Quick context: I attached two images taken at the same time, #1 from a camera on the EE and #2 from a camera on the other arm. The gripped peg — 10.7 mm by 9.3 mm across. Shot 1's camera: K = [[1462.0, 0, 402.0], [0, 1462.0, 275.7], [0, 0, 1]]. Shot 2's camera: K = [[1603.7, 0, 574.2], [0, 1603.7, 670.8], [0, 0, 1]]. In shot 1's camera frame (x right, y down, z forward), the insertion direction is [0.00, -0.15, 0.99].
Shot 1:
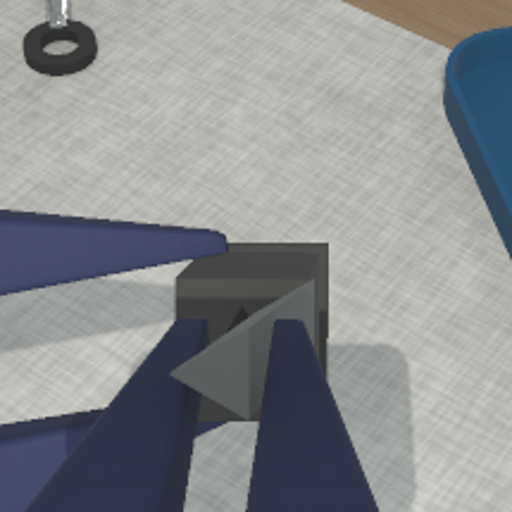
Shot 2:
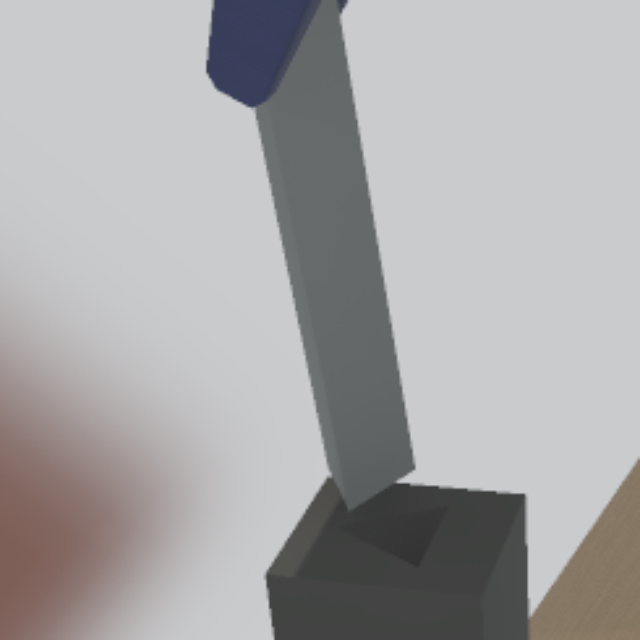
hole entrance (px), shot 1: (242,350)
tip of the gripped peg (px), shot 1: (295,311)
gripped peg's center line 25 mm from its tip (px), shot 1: (274,329)
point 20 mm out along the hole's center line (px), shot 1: (227,377)
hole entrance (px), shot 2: (400,532)
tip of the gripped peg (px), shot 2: (364,482)
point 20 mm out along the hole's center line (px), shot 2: (387,366)
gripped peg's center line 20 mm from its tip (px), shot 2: (334,323)
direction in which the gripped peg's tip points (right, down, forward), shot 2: [0.08, 0.78, 0.61]
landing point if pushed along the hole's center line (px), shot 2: (364,489)
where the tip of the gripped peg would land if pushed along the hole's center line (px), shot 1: (295,310)
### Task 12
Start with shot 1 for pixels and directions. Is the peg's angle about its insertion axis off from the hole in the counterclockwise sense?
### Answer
No.
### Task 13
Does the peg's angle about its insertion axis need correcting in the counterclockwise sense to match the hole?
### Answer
Yes.
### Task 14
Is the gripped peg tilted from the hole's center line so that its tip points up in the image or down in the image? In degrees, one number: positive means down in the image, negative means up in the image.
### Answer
4
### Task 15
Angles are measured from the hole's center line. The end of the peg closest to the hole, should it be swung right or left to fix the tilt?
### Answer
It should be swung left.
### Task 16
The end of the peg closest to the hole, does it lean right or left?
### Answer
It leans right.
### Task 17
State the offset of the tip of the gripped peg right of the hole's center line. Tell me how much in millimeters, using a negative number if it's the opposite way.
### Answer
8.8
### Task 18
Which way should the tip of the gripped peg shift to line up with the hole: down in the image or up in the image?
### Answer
down
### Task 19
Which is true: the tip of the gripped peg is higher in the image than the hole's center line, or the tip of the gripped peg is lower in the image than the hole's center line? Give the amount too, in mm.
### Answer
higher, 6.6 mm
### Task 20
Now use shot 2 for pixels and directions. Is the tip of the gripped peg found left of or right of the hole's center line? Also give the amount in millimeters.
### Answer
left, 3.5 mm
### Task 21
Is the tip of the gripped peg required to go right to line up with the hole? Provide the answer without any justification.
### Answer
yes
